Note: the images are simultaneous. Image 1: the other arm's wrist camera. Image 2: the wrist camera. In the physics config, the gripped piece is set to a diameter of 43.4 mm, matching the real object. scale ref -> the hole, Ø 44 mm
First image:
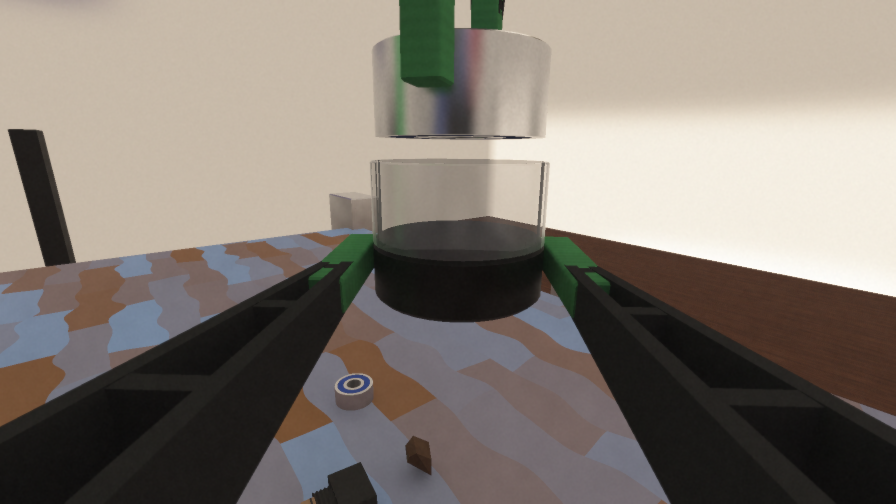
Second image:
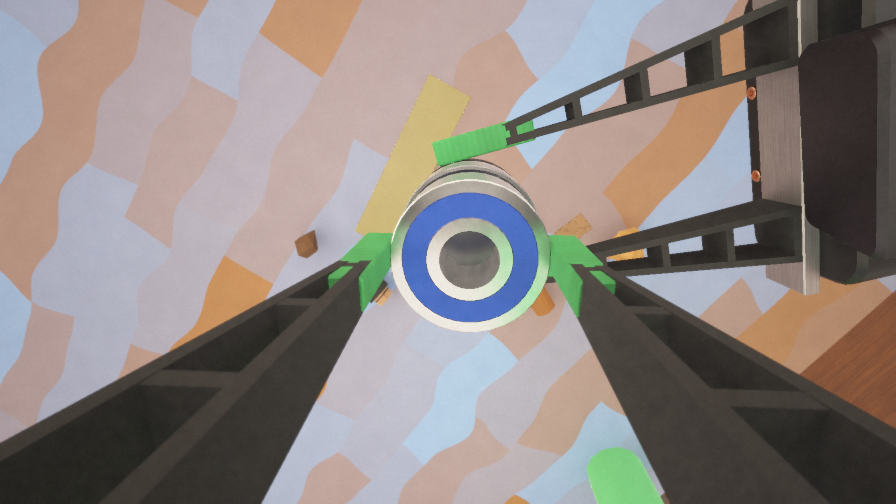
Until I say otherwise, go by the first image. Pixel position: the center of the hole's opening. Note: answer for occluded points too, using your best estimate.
(459, 160)
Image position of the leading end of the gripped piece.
(459, 137)
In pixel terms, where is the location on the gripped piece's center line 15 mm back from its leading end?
(460, 75)
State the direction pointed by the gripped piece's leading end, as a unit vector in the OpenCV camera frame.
[-0.01, 0.97, 0.26]
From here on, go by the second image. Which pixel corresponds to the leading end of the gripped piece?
(469, 241)
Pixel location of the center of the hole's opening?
(469, 236)
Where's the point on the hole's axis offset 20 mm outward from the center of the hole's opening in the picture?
(469, 254)
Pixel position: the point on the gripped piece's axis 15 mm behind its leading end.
(469, 255)
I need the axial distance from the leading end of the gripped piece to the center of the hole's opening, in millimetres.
5.9 mm
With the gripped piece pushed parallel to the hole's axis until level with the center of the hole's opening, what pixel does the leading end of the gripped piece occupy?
(469, 236)
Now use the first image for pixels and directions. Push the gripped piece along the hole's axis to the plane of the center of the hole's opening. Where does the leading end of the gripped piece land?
(459, 160)
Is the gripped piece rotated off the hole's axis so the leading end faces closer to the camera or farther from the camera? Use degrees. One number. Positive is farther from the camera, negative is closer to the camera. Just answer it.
0.0
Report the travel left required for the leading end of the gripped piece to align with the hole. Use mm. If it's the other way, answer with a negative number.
0.0
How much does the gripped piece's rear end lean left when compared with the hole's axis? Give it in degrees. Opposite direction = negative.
0.0
